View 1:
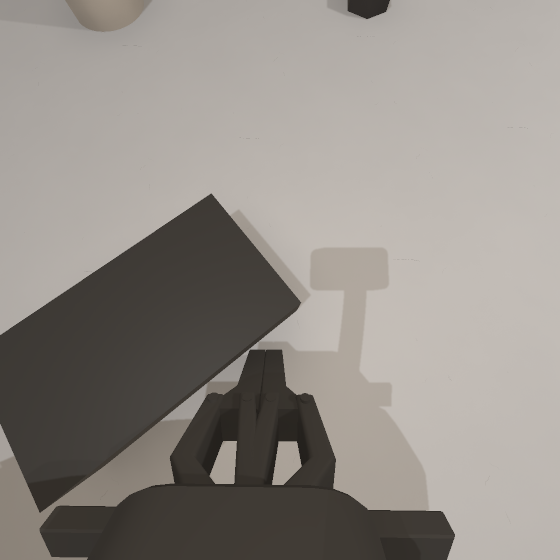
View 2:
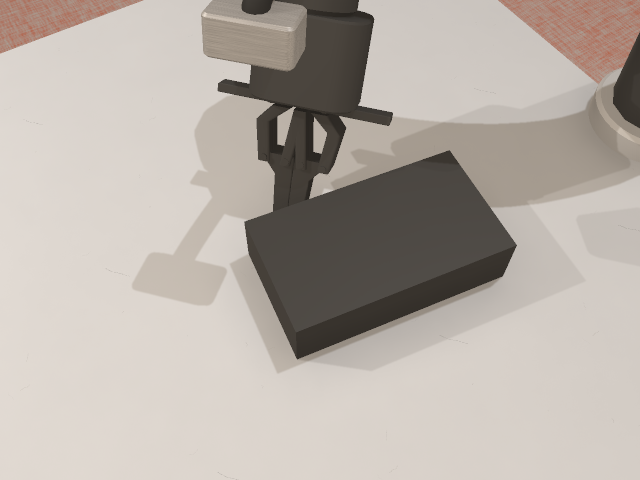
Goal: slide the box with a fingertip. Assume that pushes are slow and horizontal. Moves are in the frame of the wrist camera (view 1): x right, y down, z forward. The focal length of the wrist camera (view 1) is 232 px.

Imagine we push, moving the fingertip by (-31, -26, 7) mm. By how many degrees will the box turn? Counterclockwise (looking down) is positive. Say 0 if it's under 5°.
18
